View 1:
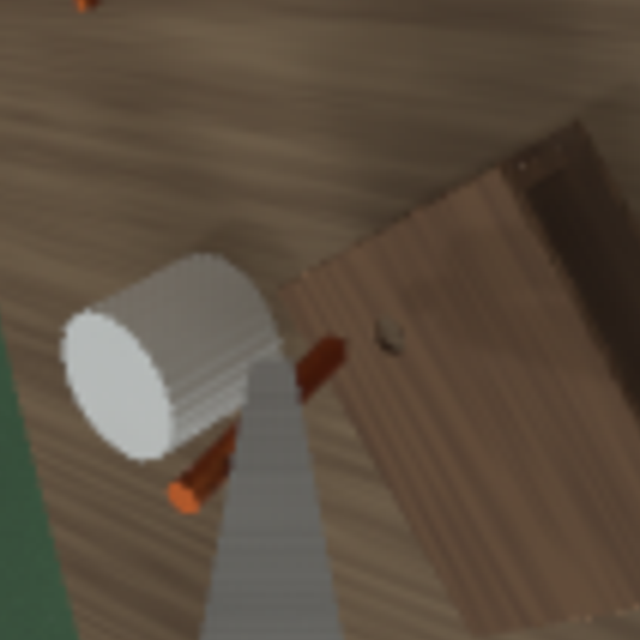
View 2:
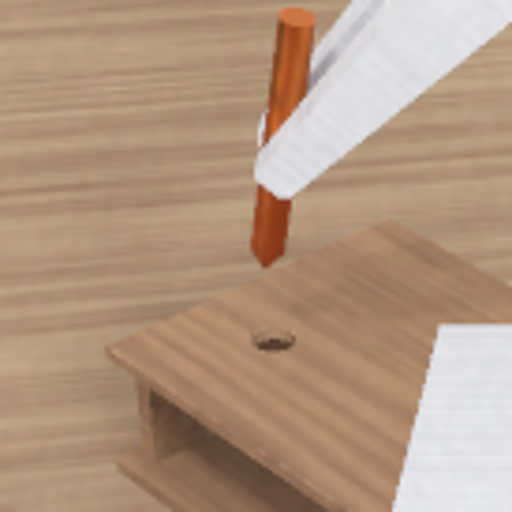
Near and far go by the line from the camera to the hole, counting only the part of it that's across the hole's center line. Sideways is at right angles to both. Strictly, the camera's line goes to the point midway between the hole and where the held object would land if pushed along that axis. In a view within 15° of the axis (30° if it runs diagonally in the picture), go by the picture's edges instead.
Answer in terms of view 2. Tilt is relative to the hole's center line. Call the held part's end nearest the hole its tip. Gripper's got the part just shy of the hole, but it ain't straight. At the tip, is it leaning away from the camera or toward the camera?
Away
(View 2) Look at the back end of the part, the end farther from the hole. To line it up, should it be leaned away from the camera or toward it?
Away
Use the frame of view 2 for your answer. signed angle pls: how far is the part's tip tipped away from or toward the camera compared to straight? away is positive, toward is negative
+5°
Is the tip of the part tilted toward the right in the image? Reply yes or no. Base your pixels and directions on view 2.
no
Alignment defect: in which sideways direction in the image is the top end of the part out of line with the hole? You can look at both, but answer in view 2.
Right
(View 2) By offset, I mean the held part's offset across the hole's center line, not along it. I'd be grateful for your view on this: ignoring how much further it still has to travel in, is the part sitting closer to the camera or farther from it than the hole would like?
farther
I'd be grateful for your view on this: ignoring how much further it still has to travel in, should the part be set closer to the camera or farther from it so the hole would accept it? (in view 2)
closer
